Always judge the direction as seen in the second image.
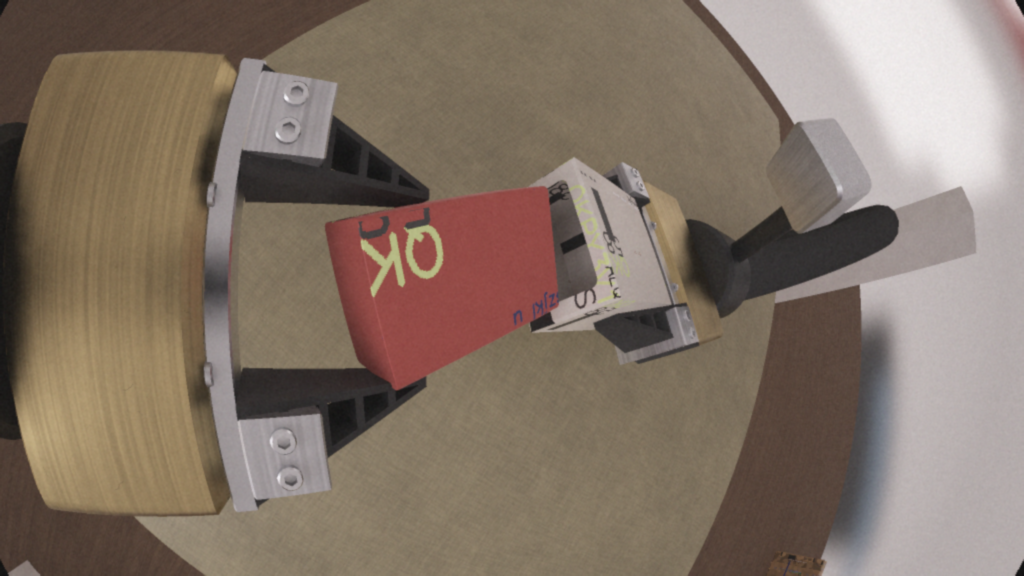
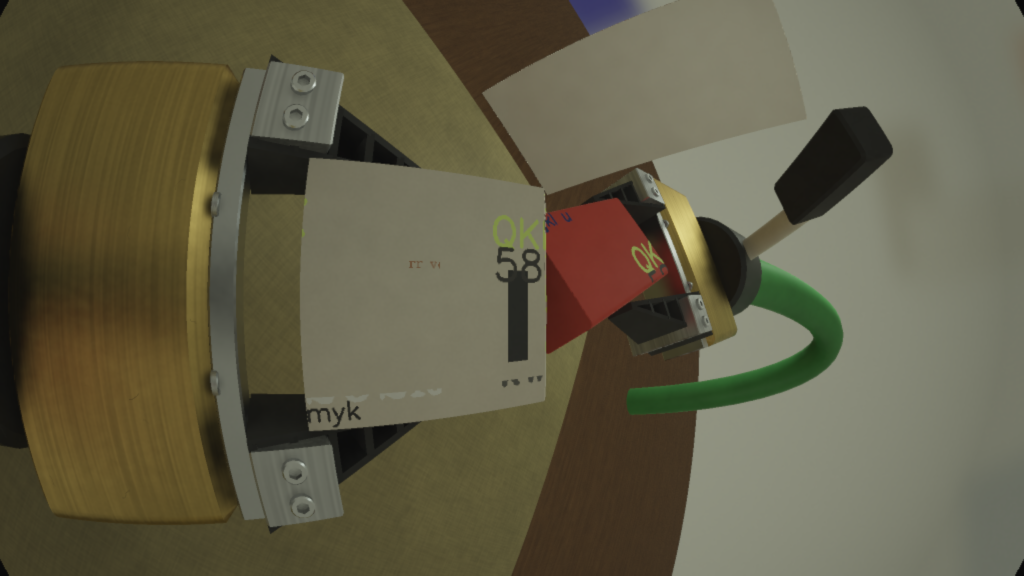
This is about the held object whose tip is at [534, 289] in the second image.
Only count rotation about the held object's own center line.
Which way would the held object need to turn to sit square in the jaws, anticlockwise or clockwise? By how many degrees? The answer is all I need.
Clockwise, 7°
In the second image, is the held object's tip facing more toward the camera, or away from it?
Toward
